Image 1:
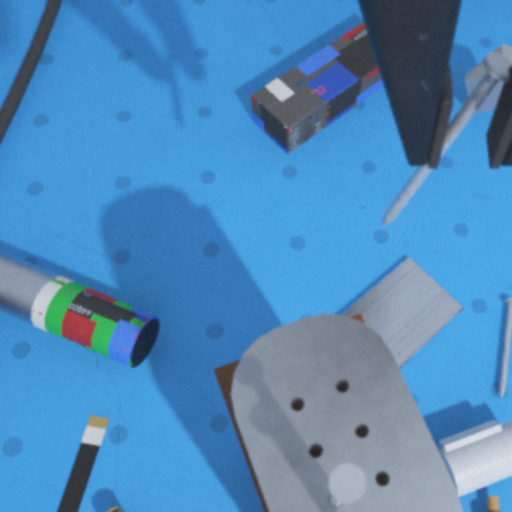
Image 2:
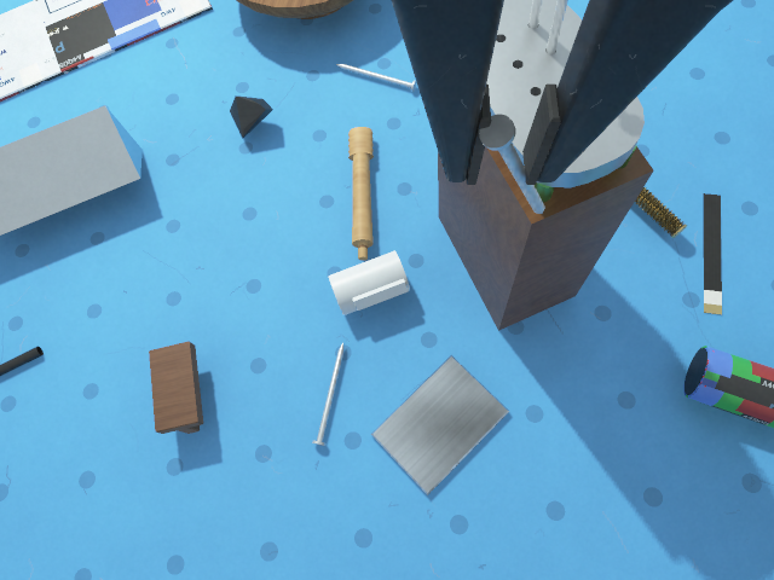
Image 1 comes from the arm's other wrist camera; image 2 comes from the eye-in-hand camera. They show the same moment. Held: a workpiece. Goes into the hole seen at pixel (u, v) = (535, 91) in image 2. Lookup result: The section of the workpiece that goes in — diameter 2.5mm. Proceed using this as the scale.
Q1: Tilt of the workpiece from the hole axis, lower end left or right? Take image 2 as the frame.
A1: right
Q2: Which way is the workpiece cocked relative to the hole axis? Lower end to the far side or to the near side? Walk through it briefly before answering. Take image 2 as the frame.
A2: Lower end at (541, 213)
30 mm back along its center line: (513, 161)
If it were straight, that would be at (569, 130)
The difference has a component of 35.8 px to the near side
At about 5.06 px/mm, that's 35.8 / 5.06 = 7.1 mm
Its upper end leans asin(7.1 / 30) = 14° that way, so its lower end points to the far side
Answer: far side
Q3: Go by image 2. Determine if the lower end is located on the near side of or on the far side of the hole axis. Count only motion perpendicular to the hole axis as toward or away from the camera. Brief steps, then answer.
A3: Image 2: lower end at (541, 213), hole at (535, 91)
Image 1: lower end at (382, 226), hole at (361, 431)
Let g be the gap along the axis, d the offset away from image 2's camera, and s the offset to the right in image 2
s ≈ 8.4 mm
In image 2 it looks -24.1 mm out along the axis: 0.63 g + 0.78 d - 0.03 s = -24.1
In image 1 it looks 38.1 mm out along the axis: 0.21 g - 0.96 d - 0.19 s = 38.1
Solving: g = 10.5 mm, d = -39.1 mm
Answer: near side
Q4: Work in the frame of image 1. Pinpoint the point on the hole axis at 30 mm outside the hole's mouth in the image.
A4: (382, 392)
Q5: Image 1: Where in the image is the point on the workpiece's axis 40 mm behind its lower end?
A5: (492, 77)
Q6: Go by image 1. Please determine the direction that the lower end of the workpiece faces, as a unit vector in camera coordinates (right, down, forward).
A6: [-0.39, 0.51, 0.77]
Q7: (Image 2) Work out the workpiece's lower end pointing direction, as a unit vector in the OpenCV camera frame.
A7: [0.39, 0.17, 0.91]
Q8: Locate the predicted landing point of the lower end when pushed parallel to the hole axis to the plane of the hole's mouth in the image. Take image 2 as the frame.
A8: (534, 233)
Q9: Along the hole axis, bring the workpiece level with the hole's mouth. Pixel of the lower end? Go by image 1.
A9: (376, 249)
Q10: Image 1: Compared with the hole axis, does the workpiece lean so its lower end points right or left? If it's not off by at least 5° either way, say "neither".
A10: left
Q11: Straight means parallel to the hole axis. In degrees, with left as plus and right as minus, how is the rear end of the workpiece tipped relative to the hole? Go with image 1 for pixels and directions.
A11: -15°
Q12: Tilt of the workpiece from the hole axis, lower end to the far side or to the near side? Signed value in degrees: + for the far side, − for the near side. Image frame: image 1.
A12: -14
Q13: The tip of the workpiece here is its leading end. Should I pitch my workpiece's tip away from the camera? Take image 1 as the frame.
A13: Yes.
